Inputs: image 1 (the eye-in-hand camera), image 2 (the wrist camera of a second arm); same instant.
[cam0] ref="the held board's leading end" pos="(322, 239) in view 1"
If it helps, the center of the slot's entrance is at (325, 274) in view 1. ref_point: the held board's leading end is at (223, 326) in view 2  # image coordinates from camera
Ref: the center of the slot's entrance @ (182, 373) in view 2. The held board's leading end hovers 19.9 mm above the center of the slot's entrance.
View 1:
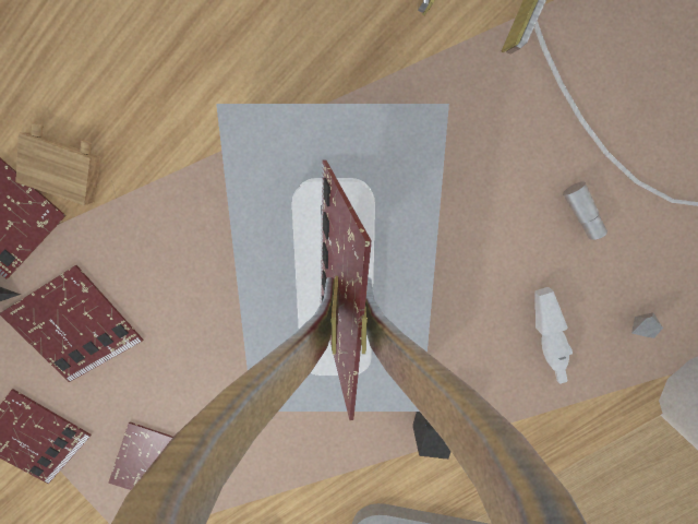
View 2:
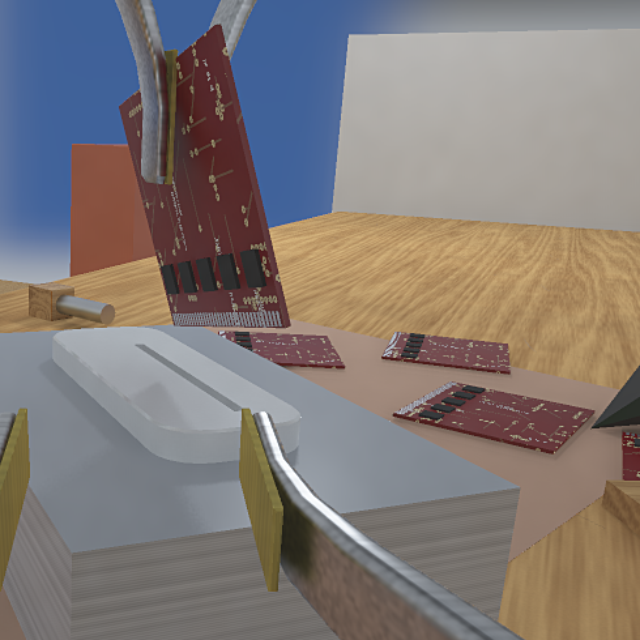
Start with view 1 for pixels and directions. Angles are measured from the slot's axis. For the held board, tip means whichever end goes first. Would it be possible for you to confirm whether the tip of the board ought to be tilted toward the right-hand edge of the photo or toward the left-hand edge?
It ought to be tilted toward the right-hand edge.
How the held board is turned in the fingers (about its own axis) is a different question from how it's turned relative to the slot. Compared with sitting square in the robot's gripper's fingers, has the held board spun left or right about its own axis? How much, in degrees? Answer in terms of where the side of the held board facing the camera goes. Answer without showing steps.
right, 3 degrees
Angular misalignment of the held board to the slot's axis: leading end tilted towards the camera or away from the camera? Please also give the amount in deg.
towards, 10 degrees
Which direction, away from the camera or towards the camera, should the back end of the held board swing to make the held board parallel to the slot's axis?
towards
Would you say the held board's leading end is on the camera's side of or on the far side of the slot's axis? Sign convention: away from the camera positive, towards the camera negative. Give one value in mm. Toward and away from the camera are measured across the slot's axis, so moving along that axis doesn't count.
-25.0
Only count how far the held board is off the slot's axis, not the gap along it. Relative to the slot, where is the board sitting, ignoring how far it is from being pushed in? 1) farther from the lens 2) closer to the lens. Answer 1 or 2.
2
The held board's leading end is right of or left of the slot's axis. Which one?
left
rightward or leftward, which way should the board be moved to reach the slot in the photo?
rightward
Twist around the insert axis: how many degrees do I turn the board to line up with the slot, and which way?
2°, counterclockwise
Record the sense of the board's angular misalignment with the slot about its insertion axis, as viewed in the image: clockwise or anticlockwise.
clockwise
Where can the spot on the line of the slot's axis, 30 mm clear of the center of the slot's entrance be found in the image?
(321, 300)
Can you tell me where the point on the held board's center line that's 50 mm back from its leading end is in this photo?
(346, 310)
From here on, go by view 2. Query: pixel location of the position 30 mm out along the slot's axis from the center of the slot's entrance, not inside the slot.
(187, 273)
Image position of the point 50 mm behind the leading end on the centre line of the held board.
(177, 138)
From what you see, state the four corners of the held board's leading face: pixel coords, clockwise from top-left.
(175, 326), (180, 324), (288, 326), (282, 328)
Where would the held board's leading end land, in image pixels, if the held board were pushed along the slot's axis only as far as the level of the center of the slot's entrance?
(219, 398)
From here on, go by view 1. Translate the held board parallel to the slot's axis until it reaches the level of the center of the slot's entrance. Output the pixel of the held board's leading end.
(325, 227)
